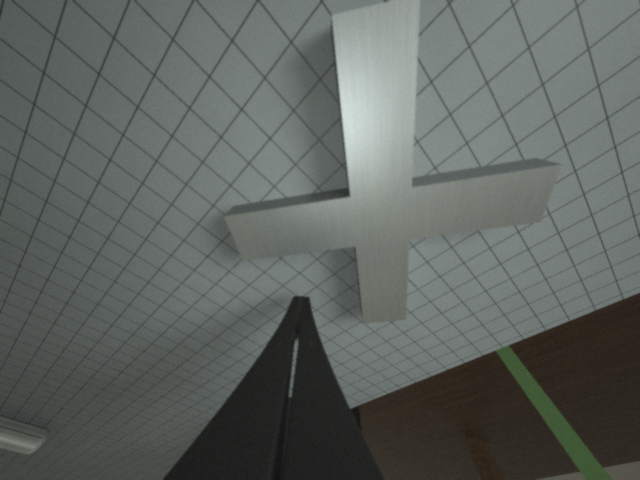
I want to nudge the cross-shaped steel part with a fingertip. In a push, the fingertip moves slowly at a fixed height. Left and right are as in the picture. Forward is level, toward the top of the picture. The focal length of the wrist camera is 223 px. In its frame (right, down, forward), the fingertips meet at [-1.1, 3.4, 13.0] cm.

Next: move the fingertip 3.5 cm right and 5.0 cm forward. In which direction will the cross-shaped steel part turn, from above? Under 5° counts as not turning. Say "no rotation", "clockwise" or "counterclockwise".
no rotation

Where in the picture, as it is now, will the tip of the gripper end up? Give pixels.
[372, 221]

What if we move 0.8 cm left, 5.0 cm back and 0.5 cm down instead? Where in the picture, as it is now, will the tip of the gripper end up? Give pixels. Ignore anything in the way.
[294, 344]

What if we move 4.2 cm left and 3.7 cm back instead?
[241, 338]
